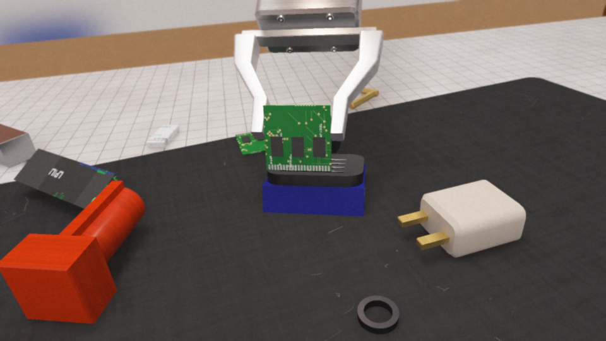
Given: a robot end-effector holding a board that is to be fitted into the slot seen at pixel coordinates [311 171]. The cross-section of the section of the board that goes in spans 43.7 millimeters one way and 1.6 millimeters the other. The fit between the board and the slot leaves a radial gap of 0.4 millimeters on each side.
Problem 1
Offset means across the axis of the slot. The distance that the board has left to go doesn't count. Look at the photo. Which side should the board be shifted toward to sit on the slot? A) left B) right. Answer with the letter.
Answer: B
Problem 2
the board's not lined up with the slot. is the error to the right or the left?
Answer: to the left
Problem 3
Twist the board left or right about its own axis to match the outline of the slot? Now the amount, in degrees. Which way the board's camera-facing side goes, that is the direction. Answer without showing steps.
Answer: 1 deg right
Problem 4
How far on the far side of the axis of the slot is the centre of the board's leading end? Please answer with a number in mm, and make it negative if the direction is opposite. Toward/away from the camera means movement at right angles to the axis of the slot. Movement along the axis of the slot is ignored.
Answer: -12.9
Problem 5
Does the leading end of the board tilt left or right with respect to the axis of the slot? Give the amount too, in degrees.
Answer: 0 deg
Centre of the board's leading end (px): (298, 170)
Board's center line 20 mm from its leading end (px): (297, 141)
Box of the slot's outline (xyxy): [279, 169, 343, 172]
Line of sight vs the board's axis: 71 deg
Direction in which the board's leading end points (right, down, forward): [0.03, 0.95, 0.32]
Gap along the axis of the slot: 5.0 mm
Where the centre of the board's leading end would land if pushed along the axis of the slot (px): (299, 177)
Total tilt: 0 deg
